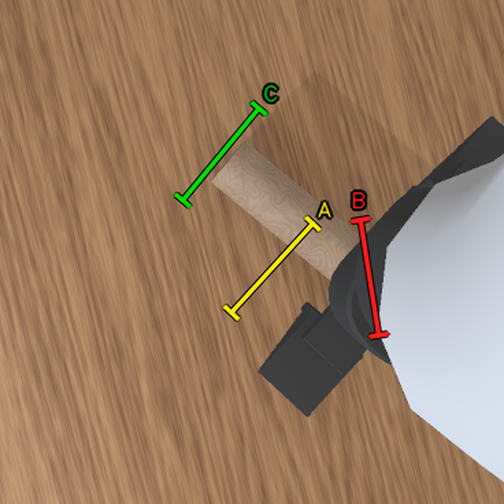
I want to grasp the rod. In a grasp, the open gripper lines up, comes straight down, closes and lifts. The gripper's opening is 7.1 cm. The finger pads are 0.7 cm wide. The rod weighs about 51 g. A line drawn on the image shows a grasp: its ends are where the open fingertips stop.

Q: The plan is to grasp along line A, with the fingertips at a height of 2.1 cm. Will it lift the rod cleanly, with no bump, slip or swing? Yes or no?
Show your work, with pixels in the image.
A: Open fingertips: (231, 312) and (312, 223)
Way in: a finger hits the rod at (322, 228).
Answer: No
